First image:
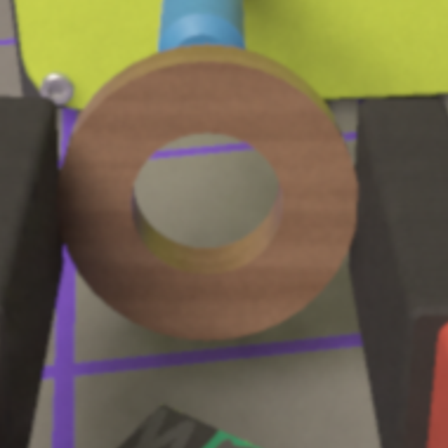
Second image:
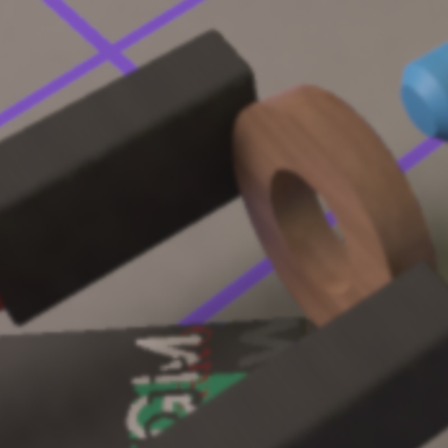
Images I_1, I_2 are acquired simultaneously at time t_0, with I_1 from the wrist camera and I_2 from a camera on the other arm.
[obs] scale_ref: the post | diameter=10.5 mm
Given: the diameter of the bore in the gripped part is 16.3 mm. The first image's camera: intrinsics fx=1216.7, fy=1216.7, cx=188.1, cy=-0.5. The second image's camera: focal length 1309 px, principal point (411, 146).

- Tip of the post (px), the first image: (201, 61)
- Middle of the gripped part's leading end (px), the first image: (206, 181)
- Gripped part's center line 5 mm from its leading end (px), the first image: (206, 199)
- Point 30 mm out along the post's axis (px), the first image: (199, 198)
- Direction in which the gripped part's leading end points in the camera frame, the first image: [0.00, -0.25, 0.97]
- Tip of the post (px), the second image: (417, 111)
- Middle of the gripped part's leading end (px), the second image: (353, 208)
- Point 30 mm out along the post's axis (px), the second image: (196, 243)
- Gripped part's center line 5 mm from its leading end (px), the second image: (318, 226)
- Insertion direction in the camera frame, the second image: [0.80, -0.48, 0.36]
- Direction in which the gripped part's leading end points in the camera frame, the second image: [0.78, -0.41, 0.48]
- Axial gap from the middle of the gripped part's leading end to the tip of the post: 10.2 mm
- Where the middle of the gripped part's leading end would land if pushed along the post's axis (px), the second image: (421, 166)
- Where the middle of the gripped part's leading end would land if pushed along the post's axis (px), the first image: (206, 136)

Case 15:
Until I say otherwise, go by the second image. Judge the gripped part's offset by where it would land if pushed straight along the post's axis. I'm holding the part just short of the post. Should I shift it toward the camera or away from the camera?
I should shift it toward the camera.

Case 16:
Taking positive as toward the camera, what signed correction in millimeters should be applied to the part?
+8.2 mm

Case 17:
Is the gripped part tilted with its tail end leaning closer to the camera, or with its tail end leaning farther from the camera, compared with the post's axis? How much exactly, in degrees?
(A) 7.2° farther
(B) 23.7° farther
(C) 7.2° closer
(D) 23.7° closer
C

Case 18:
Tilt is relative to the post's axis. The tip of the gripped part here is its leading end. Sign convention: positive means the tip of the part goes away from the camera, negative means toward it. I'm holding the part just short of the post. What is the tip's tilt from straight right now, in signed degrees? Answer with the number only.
7.2

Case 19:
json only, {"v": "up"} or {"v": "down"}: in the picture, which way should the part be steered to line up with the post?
{"v": "up"}

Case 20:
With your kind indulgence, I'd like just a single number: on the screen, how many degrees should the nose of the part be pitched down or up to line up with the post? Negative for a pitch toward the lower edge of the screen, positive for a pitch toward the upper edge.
+3.1°

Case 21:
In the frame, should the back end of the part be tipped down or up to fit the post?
down

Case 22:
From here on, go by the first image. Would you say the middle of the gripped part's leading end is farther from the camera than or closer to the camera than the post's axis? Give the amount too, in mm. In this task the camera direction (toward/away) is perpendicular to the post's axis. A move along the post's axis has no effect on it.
Farther, 10.0 mm

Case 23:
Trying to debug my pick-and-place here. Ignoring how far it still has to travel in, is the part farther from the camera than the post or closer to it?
Farther

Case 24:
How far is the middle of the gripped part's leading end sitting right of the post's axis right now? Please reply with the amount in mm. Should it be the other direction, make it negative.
0.7

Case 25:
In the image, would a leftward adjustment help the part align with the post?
Yes
